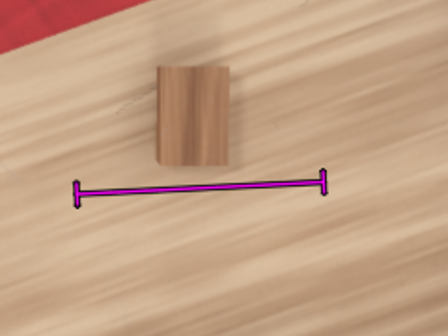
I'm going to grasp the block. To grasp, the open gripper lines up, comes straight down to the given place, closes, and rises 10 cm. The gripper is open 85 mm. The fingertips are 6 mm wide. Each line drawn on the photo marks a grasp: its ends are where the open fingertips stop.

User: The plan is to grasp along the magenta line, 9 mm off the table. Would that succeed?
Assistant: No
